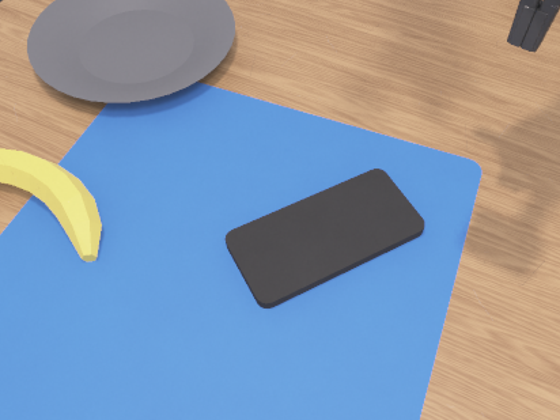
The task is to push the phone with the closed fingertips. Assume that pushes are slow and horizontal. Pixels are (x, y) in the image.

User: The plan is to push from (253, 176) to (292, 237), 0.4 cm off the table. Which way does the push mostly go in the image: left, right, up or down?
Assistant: down

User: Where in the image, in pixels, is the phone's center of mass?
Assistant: (326, 233)

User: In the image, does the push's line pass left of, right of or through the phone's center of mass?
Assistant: Left of it

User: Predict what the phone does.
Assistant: It slides, and turns counterclockwise by about 20° (seen from above).
